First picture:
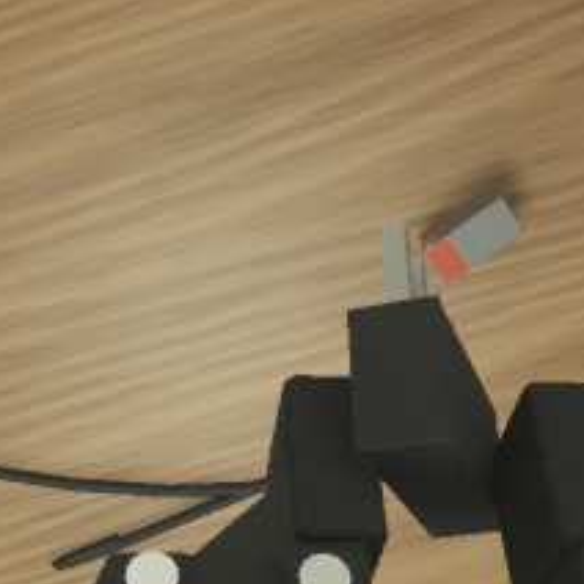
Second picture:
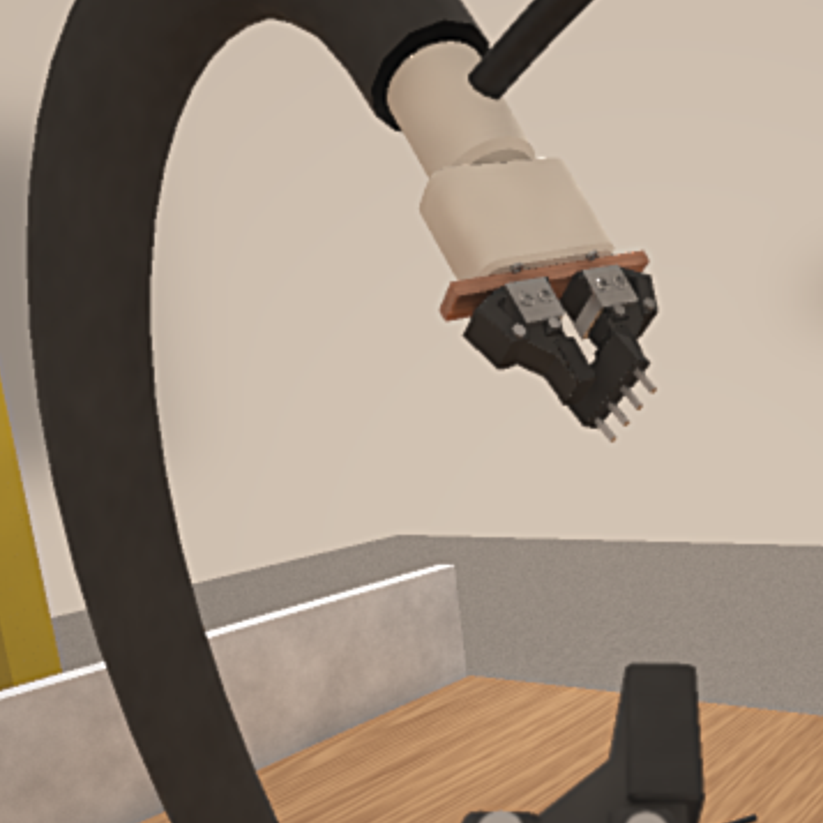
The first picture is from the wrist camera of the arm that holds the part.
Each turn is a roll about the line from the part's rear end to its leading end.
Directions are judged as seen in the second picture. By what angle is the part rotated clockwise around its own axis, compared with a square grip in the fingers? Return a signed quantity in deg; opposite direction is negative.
26
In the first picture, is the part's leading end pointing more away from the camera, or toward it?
away
